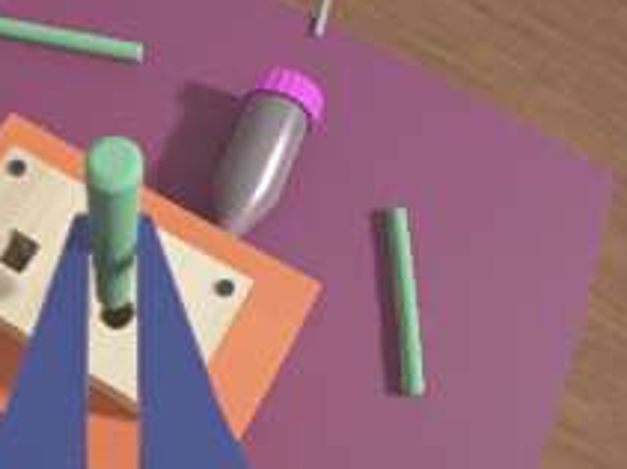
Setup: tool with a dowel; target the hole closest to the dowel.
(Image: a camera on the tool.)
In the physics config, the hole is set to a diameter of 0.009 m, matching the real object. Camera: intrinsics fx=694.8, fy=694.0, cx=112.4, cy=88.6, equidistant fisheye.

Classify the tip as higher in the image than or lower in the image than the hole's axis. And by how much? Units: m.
lower, 0.0002 m

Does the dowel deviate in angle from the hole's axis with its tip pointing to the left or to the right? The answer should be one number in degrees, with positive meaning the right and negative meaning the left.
0.0

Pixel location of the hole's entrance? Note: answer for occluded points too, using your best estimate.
(115, 311)

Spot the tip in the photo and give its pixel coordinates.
(112, 293)

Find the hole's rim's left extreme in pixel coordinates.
(98, 311)

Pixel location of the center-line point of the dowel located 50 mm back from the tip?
(112, 220)

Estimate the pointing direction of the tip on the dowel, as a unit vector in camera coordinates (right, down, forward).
[0.00, 0.50, 0.86]

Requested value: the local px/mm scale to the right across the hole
3.9

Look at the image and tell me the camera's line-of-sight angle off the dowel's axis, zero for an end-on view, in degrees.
13.4°

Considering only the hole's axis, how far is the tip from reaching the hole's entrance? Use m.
Hard to tell from nearly end-on: about 0.0190 to 0.0380 m. A side view would settle it.

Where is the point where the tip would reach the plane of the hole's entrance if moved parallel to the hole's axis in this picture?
(112, 312)

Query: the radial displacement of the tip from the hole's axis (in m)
0.0007 m
